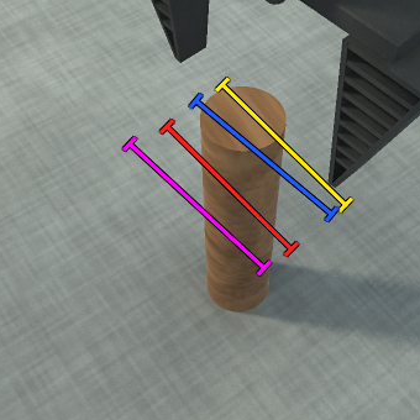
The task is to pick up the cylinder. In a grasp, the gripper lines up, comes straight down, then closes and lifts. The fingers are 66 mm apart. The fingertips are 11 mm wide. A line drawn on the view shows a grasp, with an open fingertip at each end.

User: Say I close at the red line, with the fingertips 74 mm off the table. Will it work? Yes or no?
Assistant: Yes
